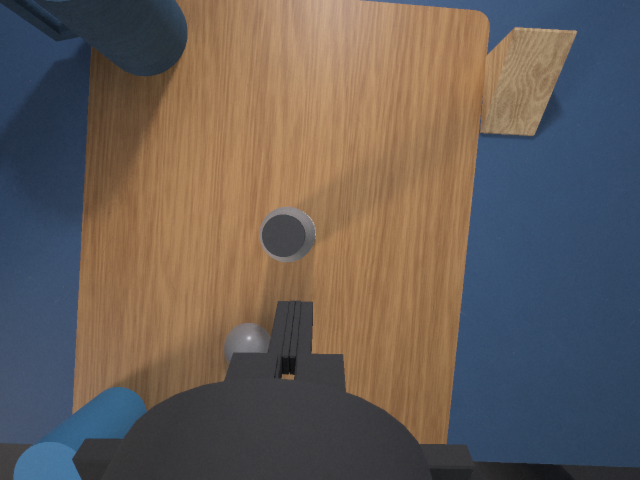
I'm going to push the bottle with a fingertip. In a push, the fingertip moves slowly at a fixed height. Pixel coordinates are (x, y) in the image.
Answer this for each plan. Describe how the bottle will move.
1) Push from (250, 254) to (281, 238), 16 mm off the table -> It slides along, and stays upright.
